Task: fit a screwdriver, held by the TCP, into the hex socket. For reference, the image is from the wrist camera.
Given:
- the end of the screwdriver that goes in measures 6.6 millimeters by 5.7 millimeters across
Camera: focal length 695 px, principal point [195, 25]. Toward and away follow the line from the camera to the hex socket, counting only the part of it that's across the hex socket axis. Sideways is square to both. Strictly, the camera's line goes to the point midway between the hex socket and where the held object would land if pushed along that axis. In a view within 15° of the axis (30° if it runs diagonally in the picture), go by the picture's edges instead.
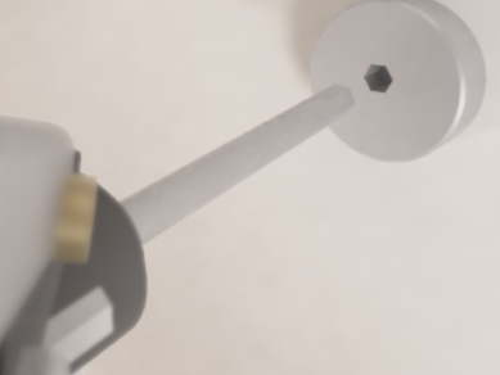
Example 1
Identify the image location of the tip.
[341, 98]

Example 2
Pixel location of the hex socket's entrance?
[378, 78]

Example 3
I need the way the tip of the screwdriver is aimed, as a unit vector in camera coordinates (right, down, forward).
[0.60, -0.18, 0.78]

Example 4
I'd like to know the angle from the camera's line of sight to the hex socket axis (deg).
28°

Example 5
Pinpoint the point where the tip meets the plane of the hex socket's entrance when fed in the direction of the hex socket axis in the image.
[380, 83]

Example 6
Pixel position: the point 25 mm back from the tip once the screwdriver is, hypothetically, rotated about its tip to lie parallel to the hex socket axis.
[273, 124]

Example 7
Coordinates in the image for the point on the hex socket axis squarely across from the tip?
[338, 93]

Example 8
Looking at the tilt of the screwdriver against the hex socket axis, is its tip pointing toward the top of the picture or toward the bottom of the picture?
Up

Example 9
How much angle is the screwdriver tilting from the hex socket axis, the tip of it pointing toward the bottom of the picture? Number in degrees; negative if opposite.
-5

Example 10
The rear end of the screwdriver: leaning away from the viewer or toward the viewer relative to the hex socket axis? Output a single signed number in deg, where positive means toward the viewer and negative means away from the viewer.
1

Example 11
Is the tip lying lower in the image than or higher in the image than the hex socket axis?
Lower

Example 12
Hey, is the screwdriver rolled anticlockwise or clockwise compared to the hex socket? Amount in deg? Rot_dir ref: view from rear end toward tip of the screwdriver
Clockwise, 11°

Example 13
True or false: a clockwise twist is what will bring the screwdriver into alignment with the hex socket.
False
